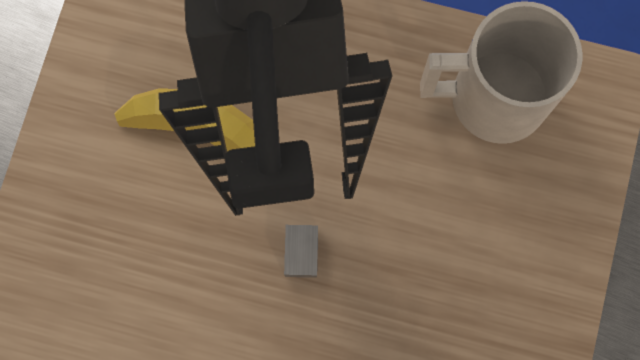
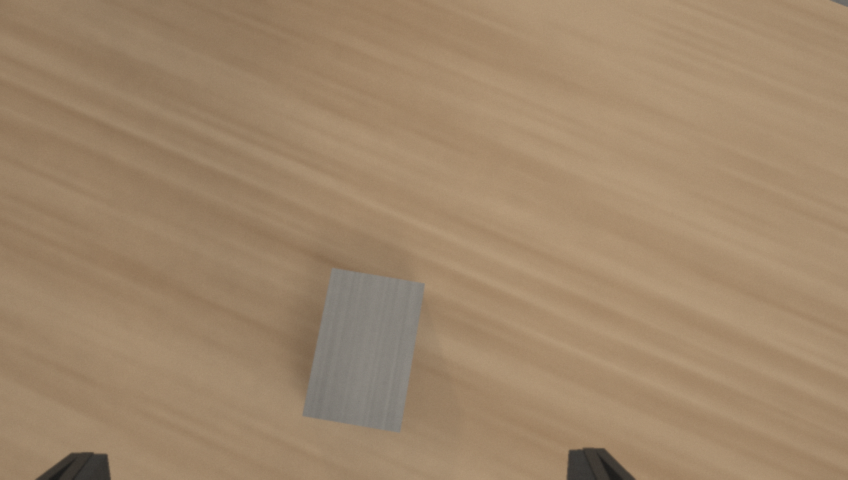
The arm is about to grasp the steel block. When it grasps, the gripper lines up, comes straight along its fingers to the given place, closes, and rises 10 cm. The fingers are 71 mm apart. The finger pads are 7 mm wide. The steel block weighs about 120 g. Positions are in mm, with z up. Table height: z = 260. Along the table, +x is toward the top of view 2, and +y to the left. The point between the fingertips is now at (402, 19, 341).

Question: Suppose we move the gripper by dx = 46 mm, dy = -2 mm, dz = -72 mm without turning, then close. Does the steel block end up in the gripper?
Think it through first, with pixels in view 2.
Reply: Open fingertips: (243, 271) and (504, 271)
Their height above the table: 9 mm
Way in: clear.
The fingers overlap it by 11 mm from their tips.
Width at the pads: 25 mm
Once gripped, the pads press on it about 5° from head-on.
Weight: about 120 g
Center of mass: (366, 350)
The pads can hold that.
Answer: Yes
